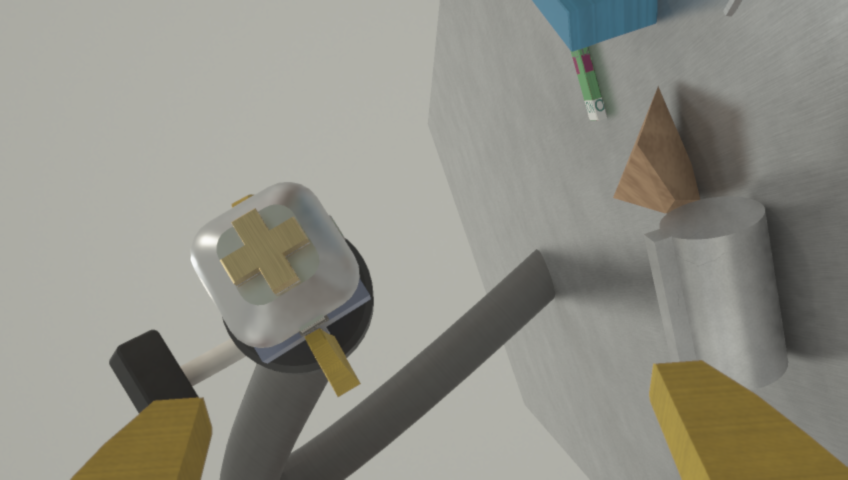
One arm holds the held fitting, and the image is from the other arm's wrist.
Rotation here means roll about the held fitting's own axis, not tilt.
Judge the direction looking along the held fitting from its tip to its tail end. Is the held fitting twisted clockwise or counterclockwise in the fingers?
counterclockwise
